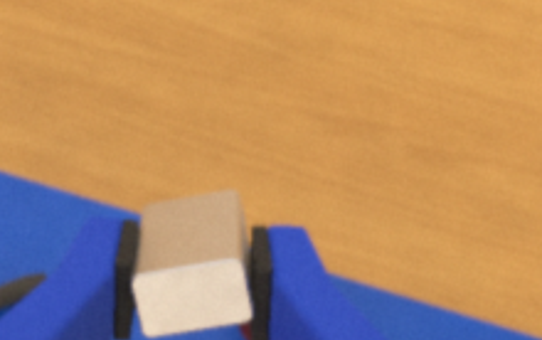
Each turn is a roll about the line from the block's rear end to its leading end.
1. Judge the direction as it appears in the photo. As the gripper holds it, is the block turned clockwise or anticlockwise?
anticlockwise
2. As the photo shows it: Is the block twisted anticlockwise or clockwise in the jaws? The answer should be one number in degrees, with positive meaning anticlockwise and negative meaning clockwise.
13.1
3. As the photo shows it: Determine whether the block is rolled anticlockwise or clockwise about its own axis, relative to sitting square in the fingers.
anticlockwise
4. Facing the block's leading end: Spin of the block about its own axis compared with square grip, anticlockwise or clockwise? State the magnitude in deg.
clockwise, 13.1°
